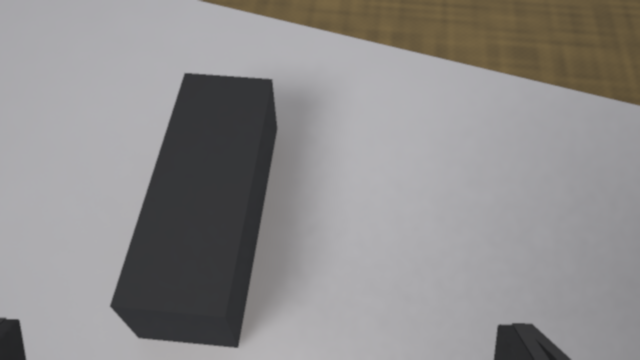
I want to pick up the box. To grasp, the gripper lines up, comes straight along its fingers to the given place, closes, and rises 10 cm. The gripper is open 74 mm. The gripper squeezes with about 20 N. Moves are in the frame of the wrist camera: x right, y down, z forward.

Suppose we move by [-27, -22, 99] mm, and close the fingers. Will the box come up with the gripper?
Yes

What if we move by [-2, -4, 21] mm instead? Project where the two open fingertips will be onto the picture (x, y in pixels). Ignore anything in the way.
[71, 289] and [450, 293]

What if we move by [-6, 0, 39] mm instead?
[89, 290] and [411, 294]

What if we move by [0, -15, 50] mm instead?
[133, 221] and [429, 224]
